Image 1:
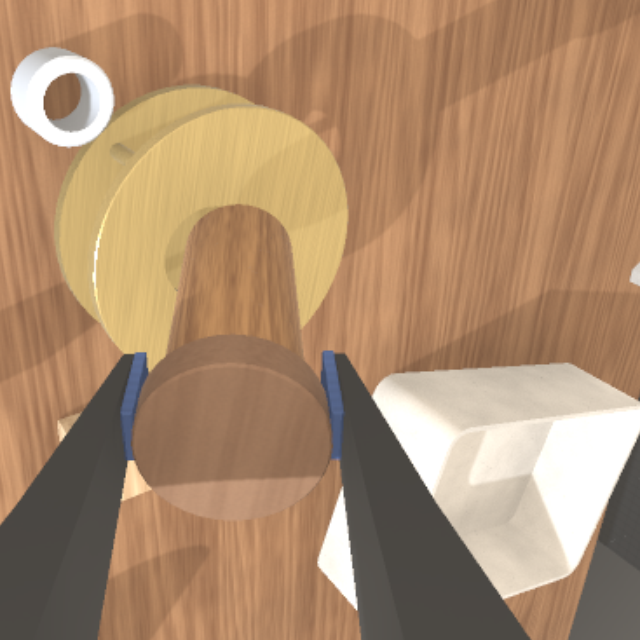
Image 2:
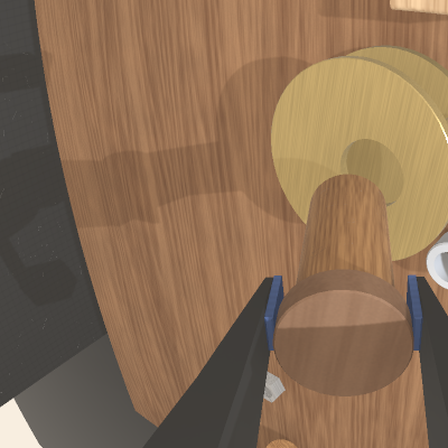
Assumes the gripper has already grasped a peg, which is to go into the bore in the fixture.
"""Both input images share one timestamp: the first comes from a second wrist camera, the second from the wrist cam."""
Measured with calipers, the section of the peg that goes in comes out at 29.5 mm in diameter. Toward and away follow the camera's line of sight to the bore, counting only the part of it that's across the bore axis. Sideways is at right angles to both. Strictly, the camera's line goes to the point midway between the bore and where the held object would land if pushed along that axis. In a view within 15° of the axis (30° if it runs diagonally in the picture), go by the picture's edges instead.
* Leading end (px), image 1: (238, 253)
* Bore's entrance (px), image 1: (209, 253)
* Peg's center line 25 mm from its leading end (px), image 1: (237, 298)
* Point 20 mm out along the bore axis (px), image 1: (244, 279)
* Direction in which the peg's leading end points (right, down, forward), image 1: [0.00, -0.47, 0.88]
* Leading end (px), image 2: (348, 209)
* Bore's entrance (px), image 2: (370, 174)
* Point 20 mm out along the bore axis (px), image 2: (344, 192)
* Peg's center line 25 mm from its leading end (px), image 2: (346, 241)
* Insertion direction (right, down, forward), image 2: [0.53, -0.41, 0.74]
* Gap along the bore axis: 18.9 mm
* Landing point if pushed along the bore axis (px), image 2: (372, 191)
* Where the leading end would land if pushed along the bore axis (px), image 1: (206, 231)
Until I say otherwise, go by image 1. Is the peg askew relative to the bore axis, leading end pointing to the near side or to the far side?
Far side
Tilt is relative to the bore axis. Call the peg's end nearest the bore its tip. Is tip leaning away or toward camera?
away
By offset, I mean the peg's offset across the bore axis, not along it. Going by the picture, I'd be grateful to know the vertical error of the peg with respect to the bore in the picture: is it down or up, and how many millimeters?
Up, 4.8 mm
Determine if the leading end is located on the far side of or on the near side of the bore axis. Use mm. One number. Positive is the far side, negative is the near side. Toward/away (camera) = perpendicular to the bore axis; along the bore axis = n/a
-5.9
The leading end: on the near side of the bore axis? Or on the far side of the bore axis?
Near side
